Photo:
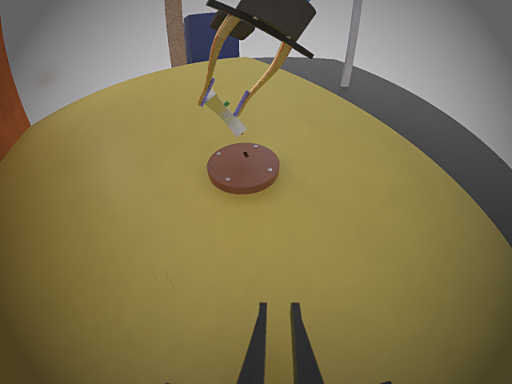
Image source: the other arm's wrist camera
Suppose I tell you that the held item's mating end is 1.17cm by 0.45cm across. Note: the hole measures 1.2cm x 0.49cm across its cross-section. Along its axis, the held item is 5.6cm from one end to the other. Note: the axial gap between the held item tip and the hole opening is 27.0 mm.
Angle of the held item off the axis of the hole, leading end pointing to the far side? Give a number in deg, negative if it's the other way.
3

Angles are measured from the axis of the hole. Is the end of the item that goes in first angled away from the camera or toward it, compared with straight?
away

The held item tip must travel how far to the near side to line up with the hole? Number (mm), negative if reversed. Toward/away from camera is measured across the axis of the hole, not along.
6.0

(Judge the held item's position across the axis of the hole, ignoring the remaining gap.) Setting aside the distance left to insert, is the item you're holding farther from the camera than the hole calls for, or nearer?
Farther

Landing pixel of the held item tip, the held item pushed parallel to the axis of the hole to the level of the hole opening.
[242, 151]

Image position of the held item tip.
[241, 132]

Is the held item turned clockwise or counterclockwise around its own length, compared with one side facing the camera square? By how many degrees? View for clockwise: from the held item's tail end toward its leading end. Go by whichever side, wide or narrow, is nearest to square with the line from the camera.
Can't tell exactly from this view: probably between 11° clockwise and 30° counterclockwise. A closer look or another angle would help.

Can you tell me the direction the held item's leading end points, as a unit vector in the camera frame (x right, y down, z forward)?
[0.55, 0.50, 0.68]

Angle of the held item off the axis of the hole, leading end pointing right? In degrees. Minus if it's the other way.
35

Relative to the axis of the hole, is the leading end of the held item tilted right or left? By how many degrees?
35° right

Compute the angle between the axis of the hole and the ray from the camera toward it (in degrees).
55

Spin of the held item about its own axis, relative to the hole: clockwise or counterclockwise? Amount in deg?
Can't tell exactly from this view: probably between 34° clockwise and 7° counterclockwise. I'd look again from closer, or from another side.

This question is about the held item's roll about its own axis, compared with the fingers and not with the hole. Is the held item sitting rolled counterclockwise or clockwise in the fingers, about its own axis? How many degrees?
Hard to tell from this view: somewhere between 37° clockwise and 4° counterclockwise. A closer look or another angle would help.
